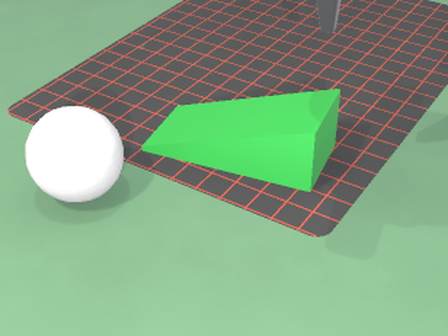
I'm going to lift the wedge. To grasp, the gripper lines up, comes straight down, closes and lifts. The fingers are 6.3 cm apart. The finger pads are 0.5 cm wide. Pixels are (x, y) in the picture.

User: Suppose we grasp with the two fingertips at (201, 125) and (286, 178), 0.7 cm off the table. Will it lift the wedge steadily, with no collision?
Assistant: No.
